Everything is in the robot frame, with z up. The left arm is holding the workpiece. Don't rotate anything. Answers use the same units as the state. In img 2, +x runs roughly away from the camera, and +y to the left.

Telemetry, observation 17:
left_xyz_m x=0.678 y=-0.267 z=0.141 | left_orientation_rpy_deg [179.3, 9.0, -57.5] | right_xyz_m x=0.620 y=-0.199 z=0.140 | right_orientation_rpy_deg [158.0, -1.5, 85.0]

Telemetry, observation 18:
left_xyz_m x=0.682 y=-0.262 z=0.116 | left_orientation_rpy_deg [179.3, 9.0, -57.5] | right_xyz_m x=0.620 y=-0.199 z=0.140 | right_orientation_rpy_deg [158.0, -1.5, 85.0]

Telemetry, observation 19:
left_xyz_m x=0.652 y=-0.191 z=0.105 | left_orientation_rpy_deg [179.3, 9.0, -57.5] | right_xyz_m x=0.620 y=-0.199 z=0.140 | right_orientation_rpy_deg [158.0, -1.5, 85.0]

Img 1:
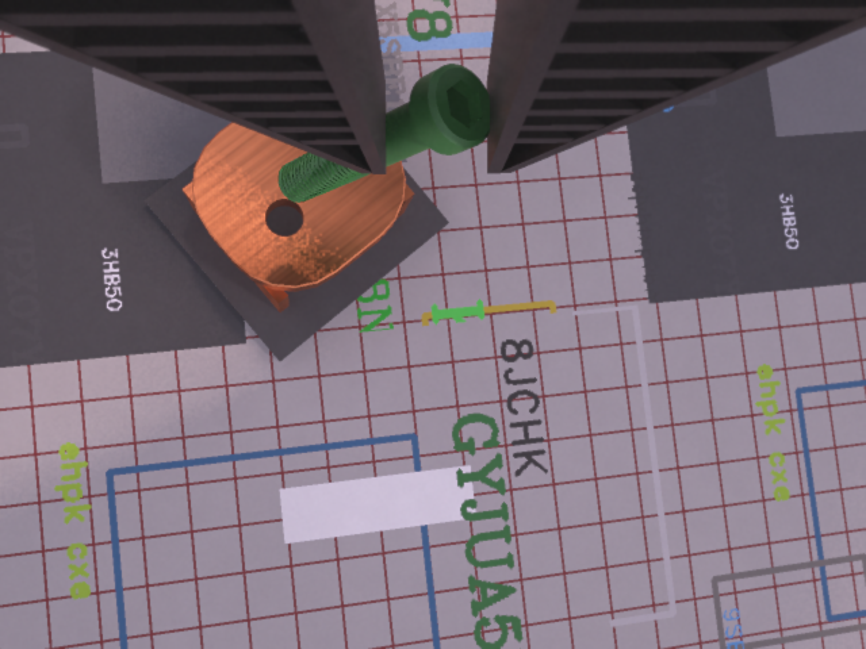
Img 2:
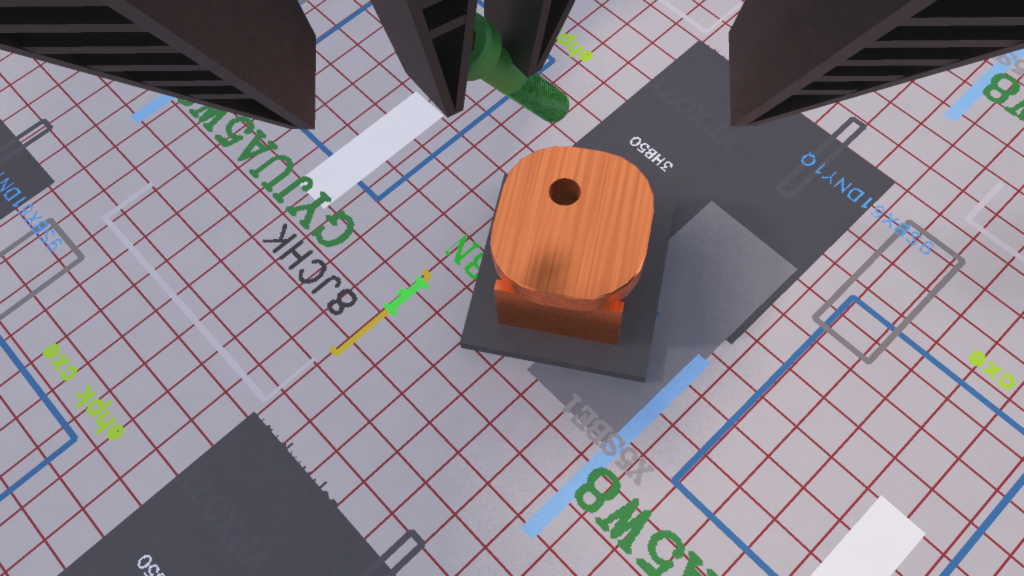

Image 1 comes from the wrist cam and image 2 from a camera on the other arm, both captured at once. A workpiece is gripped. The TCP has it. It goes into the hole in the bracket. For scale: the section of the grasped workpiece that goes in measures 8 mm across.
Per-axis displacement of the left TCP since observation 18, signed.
x=-0.030 y=0.071 z=-0.011
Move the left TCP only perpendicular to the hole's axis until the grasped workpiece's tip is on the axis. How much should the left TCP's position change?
x=0.000 y=-0.003 z=0.000
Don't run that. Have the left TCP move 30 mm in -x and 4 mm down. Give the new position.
x=0.622 y=-0.191 z=0.101
